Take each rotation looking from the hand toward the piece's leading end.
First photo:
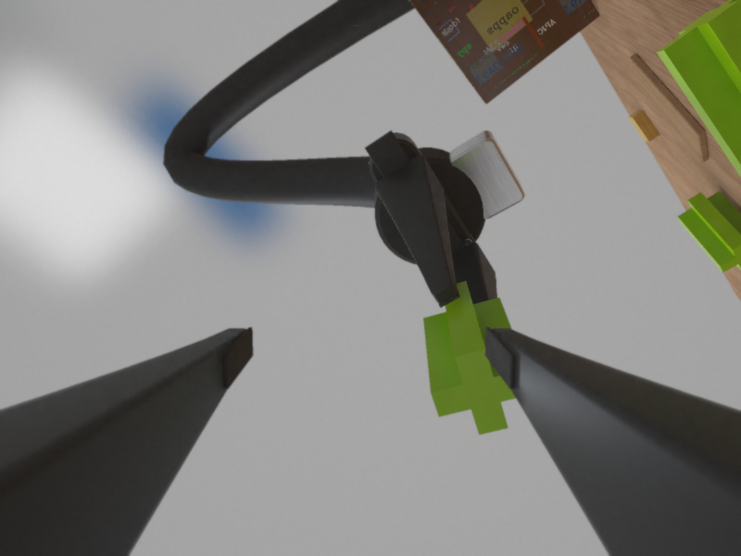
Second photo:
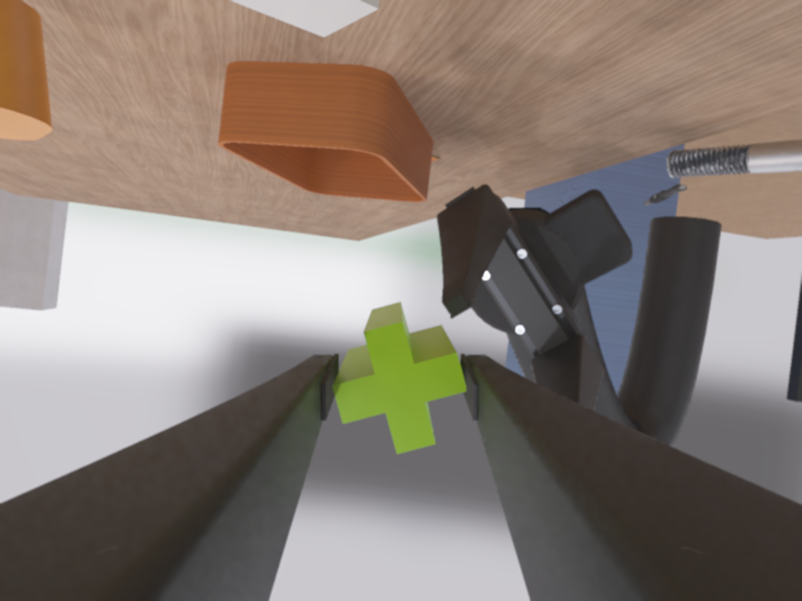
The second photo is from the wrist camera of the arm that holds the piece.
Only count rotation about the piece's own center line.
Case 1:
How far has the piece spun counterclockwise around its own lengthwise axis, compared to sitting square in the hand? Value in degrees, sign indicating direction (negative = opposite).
+15
